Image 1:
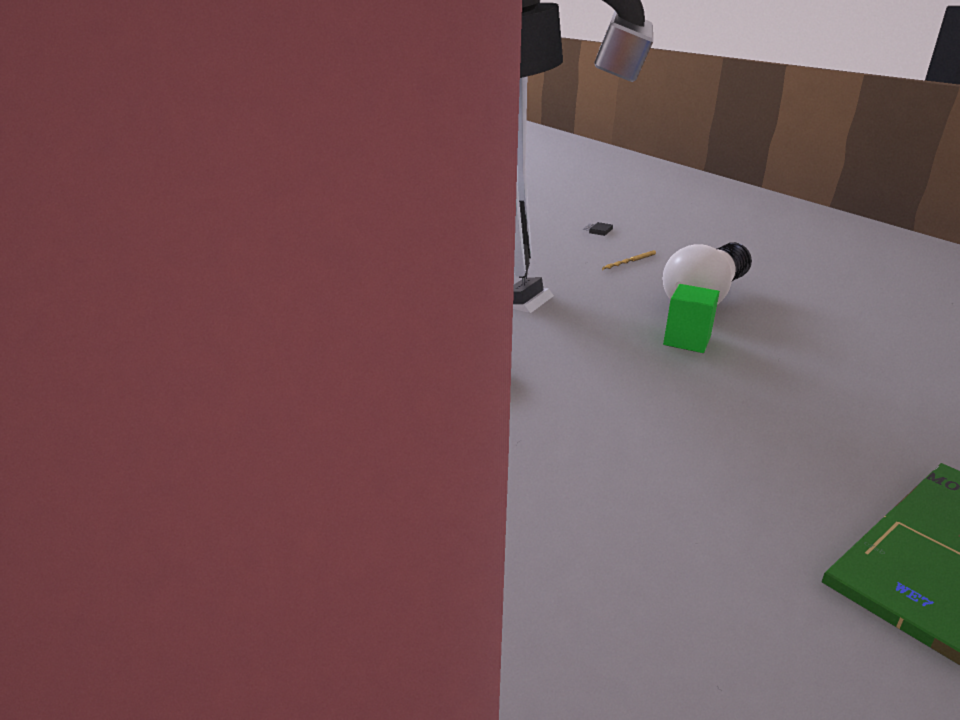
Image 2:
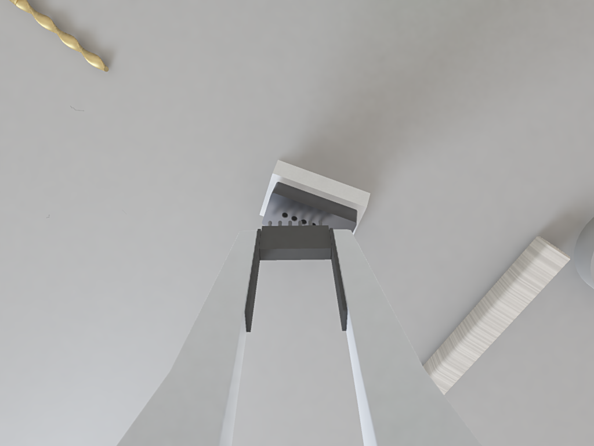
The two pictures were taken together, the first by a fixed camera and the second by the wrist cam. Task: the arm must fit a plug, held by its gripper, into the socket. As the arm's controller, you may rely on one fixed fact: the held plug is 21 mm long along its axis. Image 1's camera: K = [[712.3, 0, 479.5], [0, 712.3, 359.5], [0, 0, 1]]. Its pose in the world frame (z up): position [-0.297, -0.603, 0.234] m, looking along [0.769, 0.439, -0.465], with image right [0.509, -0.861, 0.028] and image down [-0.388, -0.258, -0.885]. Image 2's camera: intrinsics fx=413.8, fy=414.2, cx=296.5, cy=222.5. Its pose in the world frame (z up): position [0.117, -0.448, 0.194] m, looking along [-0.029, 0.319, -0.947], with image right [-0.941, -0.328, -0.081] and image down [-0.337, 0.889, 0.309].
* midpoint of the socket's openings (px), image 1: (523, 284)
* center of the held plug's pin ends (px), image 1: (525, 279)
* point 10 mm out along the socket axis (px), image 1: (520, 269)
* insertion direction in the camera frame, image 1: [0.17, 0.92, 0.35]
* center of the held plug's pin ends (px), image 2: (295, 222)
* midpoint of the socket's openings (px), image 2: (308, 223)
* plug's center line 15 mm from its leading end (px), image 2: (295, 243)
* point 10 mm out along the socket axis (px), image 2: (304, 239)
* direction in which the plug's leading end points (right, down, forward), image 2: [-0.01, -0.46, 0.89]
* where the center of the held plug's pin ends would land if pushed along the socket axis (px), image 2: (295, 219)
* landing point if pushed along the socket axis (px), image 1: (526, 282)

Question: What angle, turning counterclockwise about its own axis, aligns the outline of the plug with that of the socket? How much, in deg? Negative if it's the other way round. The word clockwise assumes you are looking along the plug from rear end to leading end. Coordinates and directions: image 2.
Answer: -18

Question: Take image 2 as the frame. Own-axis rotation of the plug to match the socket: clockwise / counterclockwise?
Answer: clockwise

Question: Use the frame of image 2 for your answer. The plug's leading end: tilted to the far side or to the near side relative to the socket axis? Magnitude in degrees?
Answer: 6° to the far side

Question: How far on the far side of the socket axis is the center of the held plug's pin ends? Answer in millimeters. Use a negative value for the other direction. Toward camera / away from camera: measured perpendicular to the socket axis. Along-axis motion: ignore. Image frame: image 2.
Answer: -0.2

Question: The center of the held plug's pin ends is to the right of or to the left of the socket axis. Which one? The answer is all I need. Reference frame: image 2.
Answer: left

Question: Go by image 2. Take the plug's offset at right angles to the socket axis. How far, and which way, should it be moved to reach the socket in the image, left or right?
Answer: 4.6 mm right
